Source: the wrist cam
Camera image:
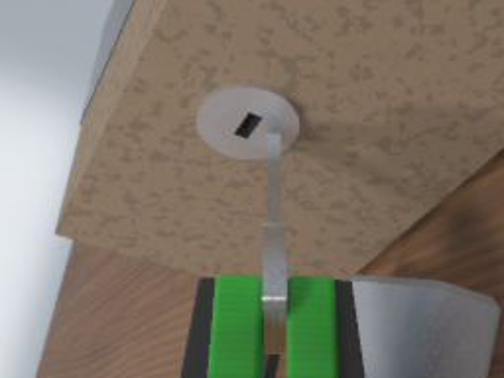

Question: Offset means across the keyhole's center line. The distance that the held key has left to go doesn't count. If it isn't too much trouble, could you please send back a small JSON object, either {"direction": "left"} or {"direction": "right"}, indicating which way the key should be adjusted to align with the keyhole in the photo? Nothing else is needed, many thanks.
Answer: {"direction": "left"}
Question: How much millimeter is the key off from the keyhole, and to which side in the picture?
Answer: 5.1 mm to the right
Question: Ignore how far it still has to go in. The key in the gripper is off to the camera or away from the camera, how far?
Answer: Away from the camera, 2.5 mm.
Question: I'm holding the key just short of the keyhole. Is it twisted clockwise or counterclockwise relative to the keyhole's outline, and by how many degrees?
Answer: Counterclockwise, 28 degrees.
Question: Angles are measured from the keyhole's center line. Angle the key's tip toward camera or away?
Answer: toward
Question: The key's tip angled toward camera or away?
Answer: away
